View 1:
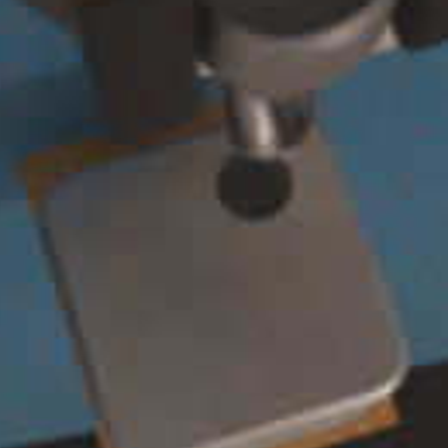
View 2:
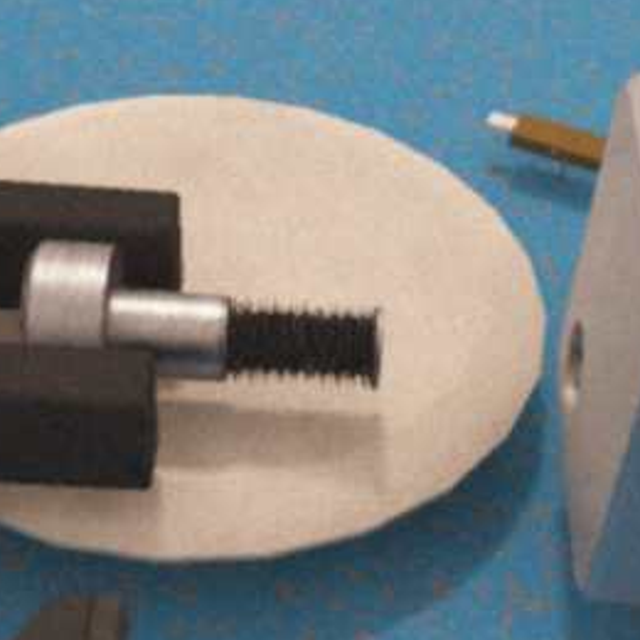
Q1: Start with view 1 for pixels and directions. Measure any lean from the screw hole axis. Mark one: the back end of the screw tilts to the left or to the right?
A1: left
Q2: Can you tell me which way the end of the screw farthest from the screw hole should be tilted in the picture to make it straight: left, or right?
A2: Right
